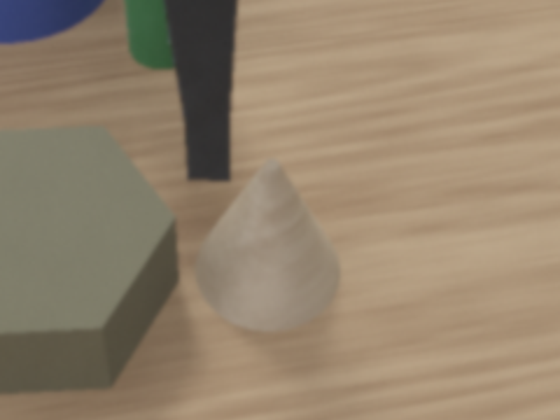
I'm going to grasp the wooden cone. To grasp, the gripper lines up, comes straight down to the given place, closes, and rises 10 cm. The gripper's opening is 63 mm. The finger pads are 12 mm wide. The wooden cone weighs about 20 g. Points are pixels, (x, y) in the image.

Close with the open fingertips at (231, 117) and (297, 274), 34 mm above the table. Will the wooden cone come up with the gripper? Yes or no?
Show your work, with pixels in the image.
Way in: clear.
The fingers overlap it by 19 mm from their tips.
Width at the pads: 19 mm
Once gripped, the pads press on it about 20° from head-on.
Weight: about 20 g
Center of mass: (269, 242), 1 mm horizontally from the middle of where it's gripped
The pads can hold that.
Answer: Yes
